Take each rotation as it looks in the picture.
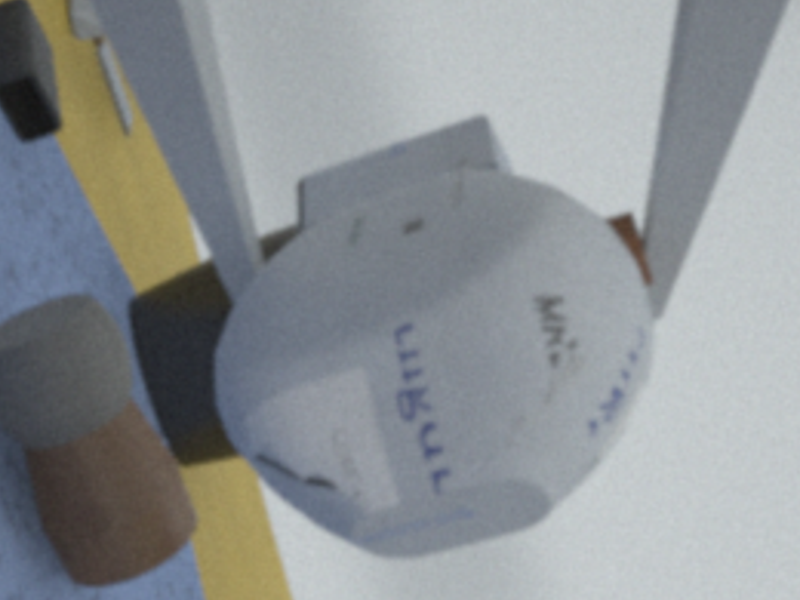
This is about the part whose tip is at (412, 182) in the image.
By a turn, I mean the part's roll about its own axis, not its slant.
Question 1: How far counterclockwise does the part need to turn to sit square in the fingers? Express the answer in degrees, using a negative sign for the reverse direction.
-19
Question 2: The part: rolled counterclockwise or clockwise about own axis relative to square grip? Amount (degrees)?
Counterclockwise, 19°
